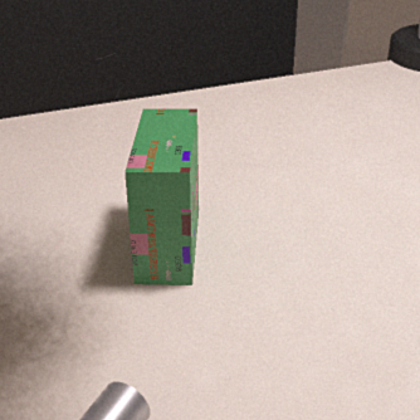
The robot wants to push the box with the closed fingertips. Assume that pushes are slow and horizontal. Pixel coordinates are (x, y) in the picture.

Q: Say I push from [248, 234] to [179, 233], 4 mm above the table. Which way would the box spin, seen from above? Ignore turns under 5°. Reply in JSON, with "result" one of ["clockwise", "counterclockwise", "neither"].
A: {"result": "counterclockwise"}
